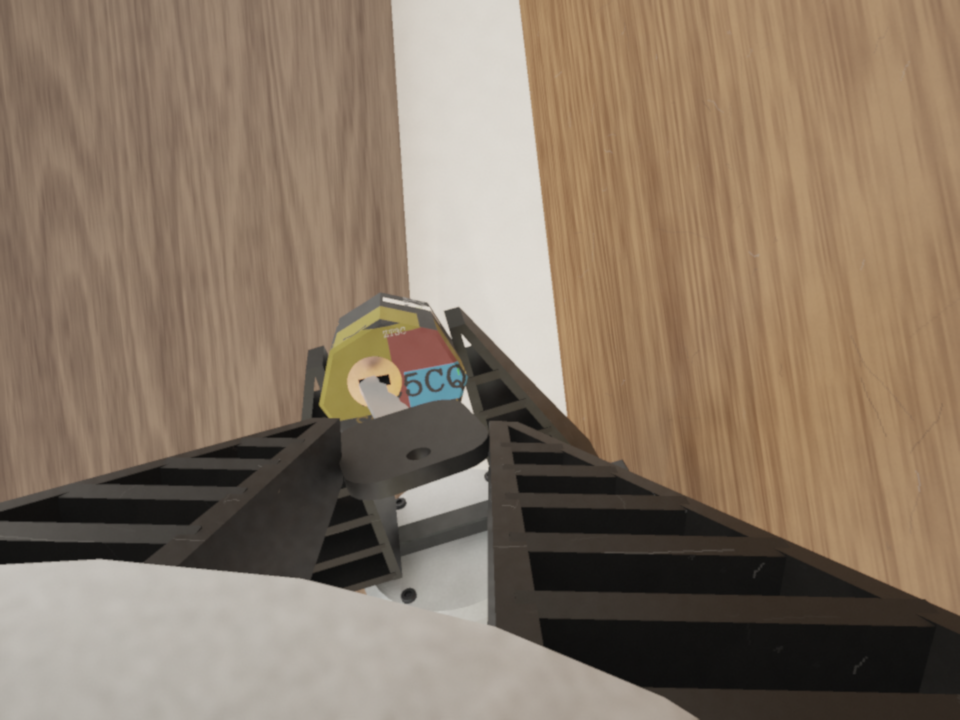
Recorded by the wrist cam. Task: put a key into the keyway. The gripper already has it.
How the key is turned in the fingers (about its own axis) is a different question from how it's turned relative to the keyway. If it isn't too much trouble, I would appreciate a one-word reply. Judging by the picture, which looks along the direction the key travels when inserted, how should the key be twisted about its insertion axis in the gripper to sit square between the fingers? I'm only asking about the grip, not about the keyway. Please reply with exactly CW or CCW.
CW

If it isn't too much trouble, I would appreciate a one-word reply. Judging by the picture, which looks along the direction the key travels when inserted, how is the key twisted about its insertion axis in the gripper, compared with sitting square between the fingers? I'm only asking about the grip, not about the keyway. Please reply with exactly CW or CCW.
CCW

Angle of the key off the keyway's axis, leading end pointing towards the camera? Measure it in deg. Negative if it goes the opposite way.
-1

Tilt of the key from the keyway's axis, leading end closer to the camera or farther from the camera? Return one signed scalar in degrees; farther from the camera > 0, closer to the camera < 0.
1

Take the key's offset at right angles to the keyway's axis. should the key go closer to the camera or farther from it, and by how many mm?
farther from the camera, 2.4 mm

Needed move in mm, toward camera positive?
-2.4 mm

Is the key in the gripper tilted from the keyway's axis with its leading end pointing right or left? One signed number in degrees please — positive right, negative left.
-11

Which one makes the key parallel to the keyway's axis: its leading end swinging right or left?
Right

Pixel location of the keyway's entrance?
(374, 382)

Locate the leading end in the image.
(371, 380)

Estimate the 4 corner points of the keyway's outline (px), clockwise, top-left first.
(358, 379), (388, 373), (391, 384), (360, 390)

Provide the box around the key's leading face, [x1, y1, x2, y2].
[366, 375, 376, 385]

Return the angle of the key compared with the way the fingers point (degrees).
20°

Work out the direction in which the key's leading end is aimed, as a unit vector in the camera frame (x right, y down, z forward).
[-0.33, -0.26, 0.91]

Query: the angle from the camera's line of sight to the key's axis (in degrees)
20°

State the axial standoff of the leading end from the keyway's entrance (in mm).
6.2 mm

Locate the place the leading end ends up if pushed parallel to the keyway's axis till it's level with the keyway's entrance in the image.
(371, 372)

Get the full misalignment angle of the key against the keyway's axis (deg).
11°
